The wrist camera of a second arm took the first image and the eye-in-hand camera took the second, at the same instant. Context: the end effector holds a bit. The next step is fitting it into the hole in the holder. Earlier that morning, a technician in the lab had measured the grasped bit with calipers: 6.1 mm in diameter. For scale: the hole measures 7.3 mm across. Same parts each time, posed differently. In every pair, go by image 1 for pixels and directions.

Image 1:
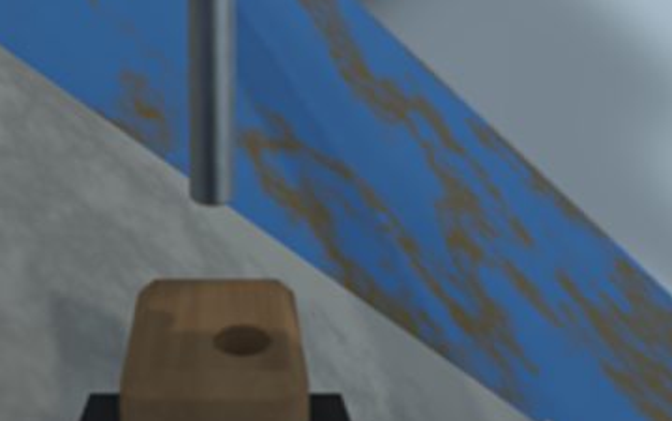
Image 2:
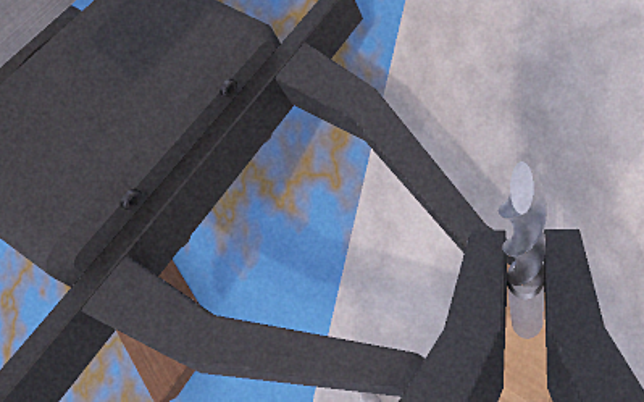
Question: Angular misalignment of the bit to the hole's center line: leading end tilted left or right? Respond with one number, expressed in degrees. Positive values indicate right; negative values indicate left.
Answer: 0
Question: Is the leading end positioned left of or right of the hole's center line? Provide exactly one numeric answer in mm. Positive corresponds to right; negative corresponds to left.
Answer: -3.9
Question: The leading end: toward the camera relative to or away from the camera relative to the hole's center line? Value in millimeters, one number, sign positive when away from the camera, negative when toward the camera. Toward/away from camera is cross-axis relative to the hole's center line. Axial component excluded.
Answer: 7.4
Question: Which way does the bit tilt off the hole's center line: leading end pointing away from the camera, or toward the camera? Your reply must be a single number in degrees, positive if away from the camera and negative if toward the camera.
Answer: 0
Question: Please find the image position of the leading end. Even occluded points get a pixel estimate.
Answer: (211, 199)
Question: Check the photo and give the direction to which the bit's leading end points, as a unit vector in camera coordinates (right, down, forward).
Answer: [0.00, 0.98, 0.21]

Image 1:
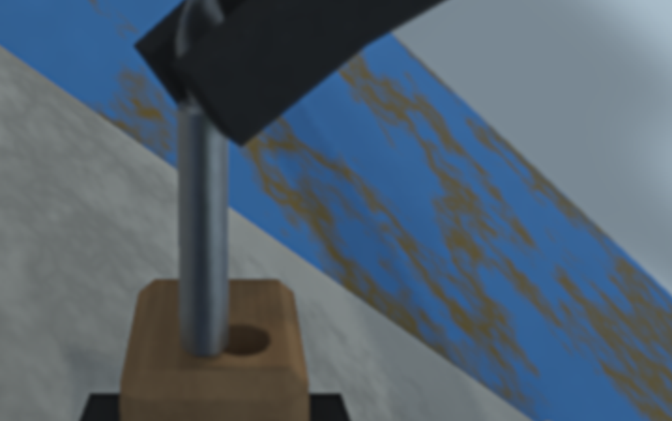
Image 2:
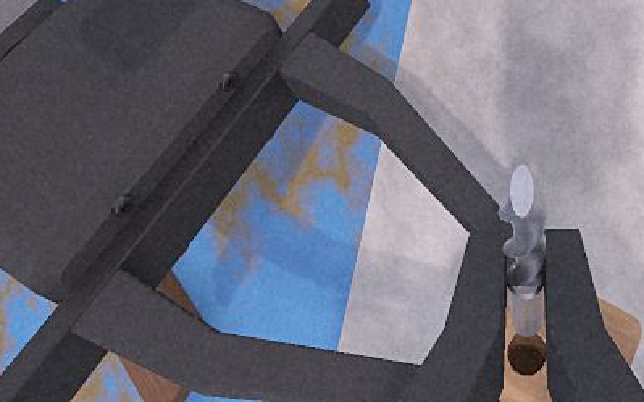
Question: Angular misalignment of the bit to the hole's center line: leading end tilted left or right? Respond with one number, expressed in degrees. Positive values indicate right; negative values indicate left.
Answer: 0
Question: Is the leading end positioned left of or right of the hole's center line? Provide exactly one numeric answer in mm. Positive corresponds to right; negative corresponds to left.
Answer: -4.8
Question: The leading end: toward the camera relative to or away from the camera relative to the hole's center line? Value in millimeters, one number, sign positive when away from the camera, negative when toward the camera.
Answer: -2.4
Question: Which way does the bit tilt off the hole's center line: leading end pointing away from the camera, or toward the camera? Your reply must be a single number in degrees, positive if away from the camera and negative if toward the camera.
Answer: 0
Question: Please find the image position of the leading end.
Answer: (203, 346)
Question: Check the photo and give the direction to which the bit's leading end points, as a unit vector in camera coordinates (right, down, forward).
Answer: [0.00, 0.98, 0.21]
